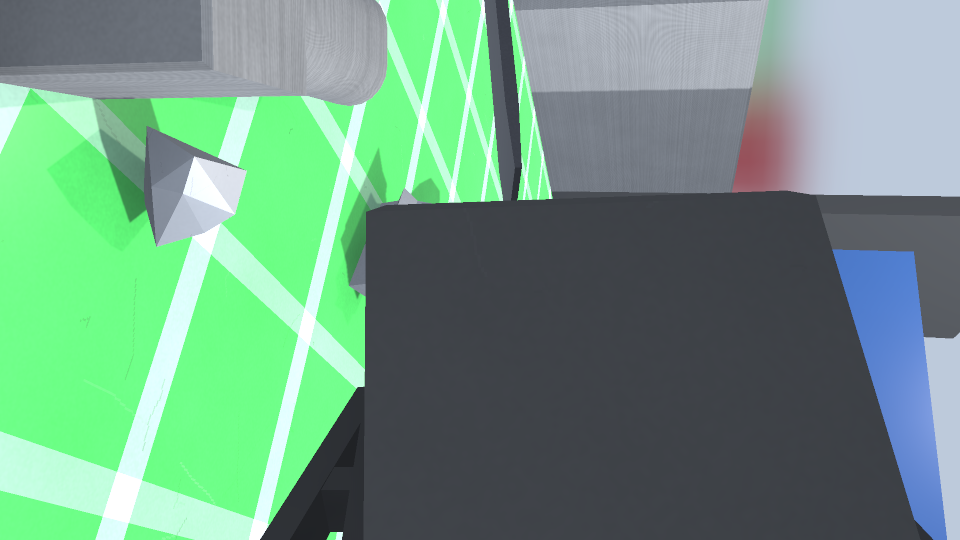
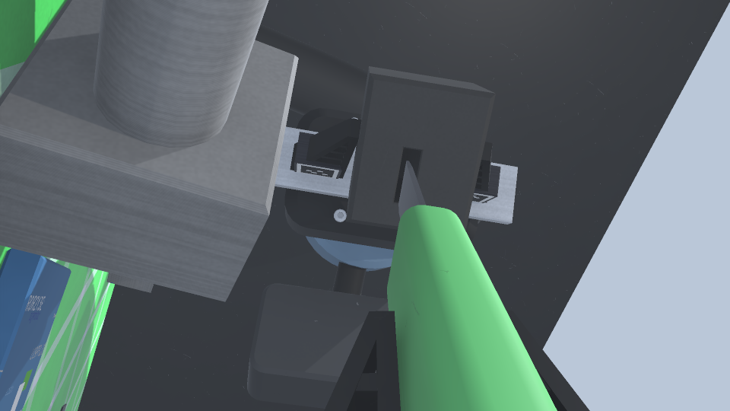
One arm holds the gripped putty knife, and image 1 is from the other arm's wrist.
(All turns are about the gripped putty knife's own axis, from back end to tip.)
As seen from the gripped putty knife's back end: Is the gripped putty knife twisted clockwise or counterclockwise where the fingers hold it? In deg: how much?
Clockwise, 9°

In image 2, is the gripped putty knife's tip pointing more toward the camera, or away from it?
Away

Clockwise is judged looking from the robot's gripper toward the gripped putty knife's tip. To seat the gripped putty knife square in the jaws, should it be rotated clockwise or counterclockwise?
Counterclockwise

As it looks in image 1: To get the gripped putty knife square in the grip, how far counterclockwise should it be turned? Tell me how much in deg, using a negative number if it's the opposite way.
-9

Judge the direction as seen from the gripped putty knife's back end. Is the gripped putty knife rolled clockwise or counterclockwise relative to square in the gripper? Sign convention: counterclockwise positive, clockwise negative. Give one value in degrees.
-9
